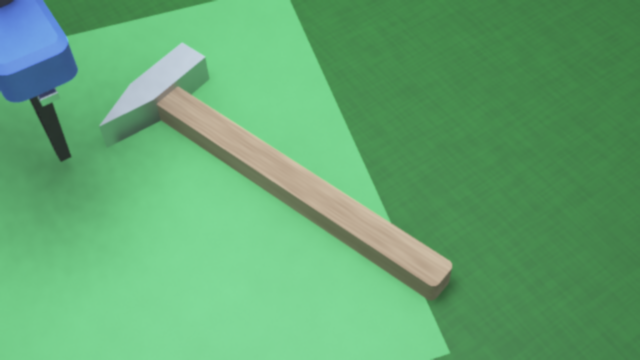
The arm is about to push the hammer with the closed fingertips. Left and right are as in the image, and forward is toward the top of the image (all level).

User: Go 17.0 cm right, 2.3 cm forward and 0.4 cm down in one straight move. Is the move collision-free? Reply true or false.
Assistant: false
